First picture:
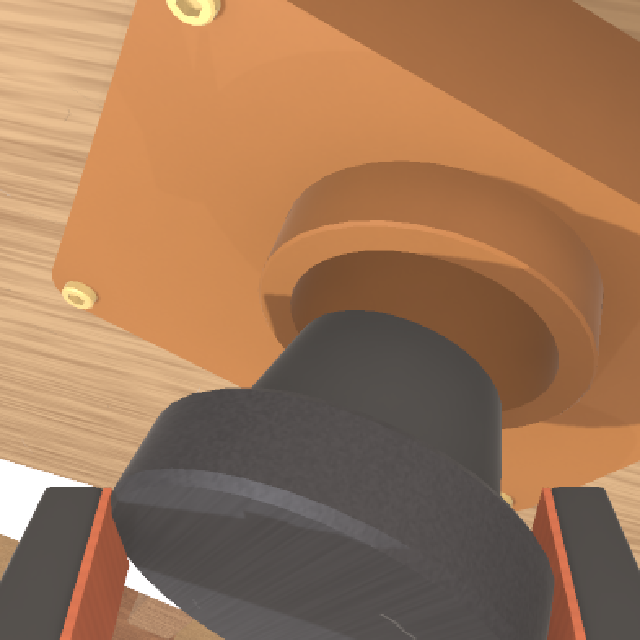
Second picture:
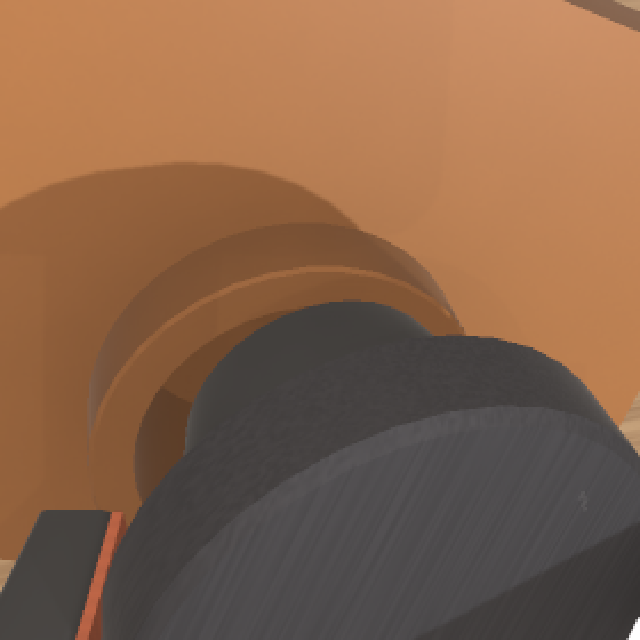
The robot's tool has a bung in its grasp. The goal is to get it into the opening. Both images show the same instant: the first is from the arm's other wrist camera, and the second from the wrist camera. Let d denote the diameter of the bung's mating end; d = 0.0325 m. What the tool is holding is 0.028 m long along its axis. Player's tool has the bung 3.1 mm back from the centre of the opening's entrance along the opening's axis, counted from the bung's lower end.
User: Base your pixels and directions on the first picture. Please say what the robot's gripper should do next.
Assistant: Tilt the bung's rear end 5 deg right and 3 deg away from the camera, pivoting on its leading end. Move the bung 1.5 mm right and 6.0 mm toward the camera. Then slide it straight in.

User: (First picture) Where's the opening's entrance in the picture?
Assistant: (419, 340)

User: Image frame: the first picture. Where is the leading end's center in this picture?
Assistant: (395, 384)

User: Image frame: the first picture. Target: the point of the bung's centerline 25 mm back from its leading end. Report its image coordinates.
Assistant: (317, 587)

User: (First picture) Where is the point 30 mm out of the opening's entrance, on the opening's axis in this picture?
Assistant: (349, 606)

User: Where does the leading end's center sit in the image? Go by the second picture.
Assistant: (321, 411)

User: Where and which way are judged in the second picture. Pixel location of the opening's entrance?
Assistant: (298, 442)

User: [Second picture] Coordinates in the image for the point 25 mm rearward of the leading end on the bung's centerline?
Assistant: (407, 621)

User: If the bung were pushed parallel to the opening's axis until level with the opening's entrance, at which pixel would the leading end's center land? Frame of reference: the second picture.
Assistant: (315, 392)

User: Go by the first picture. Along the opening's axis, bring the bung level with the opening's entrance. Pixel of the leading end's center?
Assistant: (401, 362)
